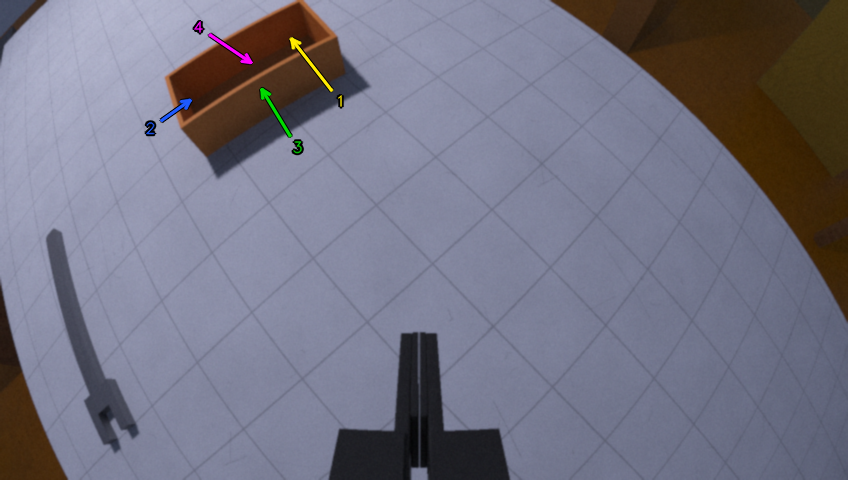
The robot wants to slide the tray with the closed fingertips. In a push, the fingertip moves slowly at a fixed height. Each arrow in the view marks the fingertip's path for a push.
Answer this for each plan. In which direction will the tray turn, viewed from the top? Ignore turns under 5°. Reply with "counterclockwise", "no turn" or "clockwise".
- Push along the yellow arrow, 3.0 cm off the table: counterclockwise
